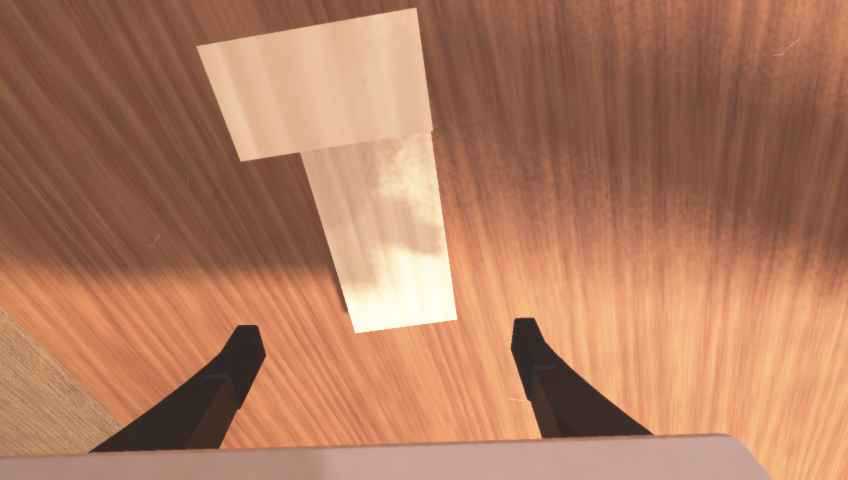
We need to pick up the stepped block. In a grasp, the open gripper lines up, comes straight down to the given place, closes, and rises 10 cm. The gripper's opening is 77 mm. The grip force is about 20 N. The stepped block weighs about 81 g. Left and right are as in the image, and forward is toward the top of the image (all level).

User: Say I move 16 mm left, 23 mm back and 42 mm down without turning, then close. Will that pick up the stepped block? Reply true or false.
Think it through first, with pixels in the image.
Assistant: Open fingertips: (271, 314) and (446, 309)
Their height above the table: 18 mm
Way in: clear.
Between the pads: nothing. They close 4 mm short of it.
Answer: false

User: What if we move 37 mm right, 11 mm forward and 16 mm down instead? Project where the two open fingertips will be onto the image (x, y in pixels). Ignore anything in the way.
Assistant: (386, 281) and (614, 276)

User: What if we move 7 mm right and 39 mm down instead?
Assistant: (315, 273) and (506, 268)

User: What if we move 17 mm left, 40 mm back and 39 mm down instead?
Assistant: (275, 348) and (445, 343)

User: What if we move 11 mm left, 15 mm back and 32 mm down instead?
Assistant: (271, 313) and (462, 308)

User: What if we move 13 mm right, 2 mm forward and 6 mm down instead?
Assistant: (310, 322) and (548, 315)

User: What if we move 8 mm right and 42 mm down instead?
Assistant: (319, 268) and (506, 264)

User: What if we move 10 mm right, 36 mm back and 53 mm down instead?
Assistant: (338, 319) and (497, 315)
